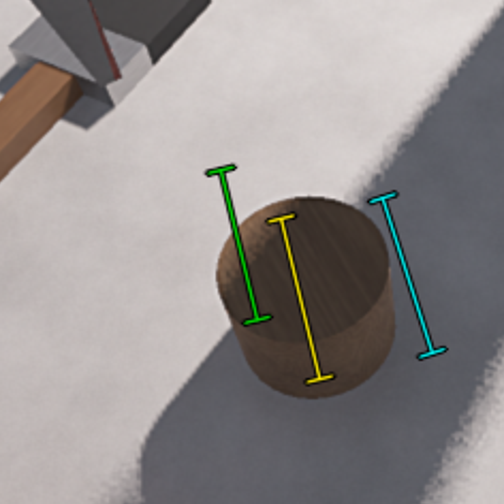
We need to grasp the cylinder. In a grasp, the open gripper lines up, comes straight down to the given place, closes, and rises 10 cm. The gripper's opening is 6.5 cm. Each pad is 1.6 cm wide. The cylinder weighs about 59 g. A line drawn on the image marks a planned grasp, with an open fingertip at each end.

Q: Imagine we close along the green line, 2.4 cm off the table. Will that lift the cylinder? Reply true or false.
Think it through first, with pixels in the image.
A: Open fingertips: [220, 170] and [257, 319]
Way in: a finger hits the cylinder at [224, 304].
Answer: false
